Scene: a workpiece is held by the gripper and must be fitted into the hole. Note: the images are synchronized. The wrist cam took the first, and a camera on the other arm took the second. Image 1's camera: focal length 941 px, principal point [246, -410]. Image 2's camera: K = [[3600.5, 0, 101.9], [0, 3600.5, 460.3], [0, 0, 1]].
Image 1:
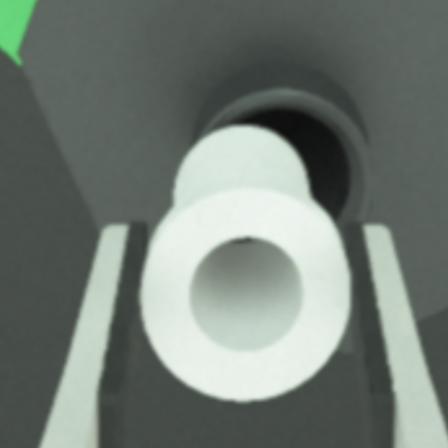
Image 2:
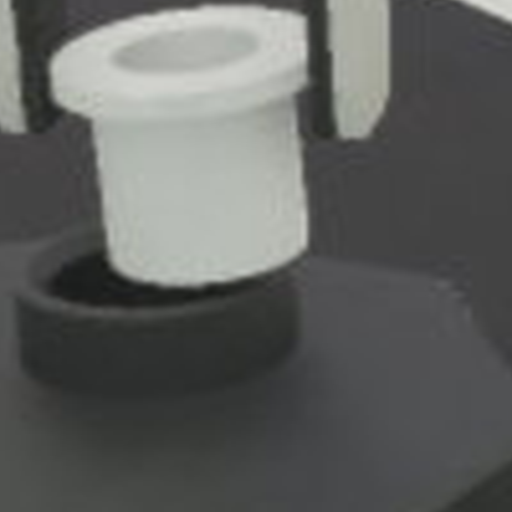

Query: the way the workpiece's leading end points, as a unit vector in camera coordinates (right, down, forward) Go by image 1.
[-0.03, 0.01, 1.00]
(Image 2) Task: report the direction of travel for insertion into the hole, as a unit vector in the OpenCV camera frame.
[0.09, 0.91, 0.40]
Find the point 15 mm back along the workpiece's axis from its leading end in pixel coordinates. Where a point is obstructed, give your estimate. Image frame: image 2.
[188, 67]
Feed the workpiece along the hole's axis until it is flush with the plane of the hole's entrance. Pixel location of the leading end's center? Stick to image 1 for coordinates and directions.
[241, 185]
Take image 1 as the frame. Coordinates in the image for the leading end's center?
[241, 193]
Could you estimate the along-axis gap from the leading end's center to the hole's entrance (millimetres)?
1.4 mm
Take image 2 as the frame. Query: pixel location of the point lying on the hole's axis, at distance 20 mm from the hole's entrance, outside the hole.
[131, 21]
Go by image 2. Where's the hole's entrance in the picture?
[152, 261]
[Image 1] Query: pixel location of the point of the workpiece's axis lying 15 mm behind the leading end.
[245, 284]
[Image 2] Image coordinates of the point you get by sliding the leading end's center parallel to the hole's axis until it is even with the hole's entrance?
[210, 262]
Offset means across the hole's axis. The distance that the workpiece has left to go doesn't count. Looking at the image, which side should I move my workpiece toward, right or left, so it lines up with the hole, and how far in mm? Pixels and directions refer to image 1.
Right, 4.8 mm
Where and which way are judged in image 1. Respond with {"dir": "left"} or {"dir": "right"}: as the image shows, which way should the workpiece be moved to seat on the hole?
{"dir": "right"}
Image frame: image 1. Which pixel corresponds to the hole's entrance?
[281, 185]
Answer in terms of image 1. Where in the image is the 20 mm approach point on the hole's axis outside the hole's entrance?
[289, 312]
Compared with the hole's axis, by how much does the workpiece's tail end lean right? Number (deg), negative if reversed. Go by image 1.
2
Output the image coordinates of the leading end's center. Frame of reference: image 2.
[209, 246]
